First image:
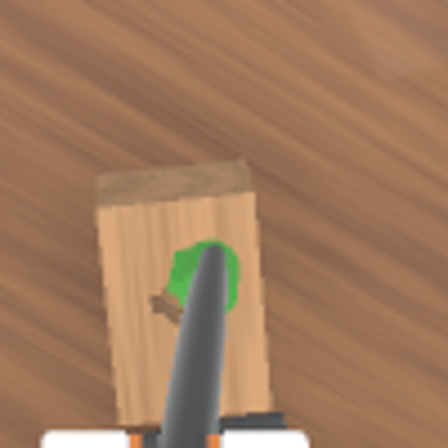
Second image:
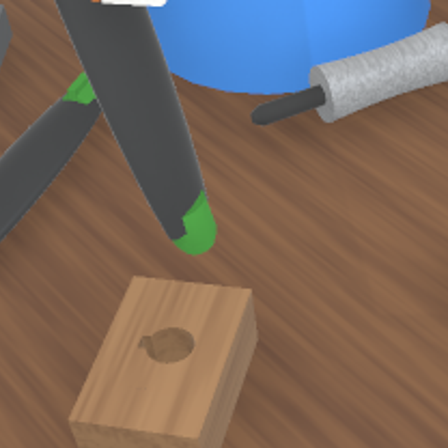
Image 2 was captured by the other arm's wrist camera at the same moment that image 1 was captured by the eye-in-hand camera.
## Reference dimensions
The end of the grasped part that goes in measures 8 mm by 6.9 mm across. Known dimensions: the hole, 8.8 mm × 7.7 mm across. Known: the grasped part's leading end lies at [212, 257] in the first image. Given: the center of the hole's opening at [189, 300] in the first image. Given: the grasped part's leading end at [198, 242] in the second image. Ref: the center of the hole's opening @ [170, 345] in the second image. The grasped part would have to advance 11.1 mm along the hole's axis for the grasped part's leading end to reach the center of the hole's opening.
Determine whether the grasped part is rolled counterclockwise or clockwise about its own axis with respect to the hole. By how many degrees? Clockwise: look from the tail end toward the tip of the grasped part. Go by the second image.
Clockwise, 14.8°
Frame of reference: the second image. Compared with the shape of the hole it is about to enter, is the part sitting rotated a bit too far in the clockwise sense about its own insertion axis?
Yes
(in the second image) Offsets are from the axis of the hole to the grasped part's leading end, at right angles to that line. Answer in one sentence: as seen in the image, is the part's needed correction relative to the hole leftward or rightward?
Its needed correction is leftward.
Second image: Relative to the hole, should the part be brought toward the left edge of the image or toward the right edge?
It should be brought toward the left edge.
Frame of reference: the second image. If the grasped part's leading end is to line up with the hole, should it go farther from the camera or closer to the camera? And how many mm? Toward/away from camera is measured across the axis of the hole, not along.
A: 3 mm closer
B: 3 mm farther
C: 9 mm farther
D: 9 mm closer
D
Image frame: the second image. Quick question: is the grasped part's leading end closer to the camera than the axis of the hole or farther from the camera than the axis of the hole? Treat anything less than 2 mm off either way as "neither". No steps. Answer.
Farther
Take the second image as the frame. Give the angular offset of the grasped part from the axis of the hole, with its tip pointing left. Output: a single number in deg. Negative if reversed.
-9.7
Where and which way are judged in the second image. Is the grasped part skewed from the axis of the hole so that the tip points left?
No
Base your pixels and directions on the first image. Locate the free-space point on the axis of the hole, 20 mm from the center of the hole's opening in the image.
[199, 381]
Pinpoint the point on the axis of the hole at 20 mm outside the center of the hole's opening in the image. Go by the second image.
[147, 243]
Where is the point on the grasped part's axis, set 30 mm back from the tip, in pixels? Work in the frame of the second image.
[127, 68]
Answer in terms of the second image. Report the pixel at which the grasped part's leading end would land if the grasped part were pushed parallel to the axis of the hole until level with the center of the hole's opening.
[208, 297]
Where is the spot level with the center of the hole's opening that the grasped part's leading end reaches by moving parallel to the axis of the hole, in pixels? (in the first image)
[205, 219]
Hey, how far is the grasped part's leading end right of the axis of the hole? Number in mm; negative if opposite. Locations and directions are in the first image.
4
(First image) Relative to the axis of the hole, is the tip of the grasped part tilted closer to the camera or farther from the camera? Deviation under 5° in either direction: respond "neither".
neither
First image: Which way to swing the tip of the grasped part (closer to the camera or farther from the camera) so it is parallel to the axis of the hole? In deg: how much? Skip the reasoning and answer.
Farther, 3.8°
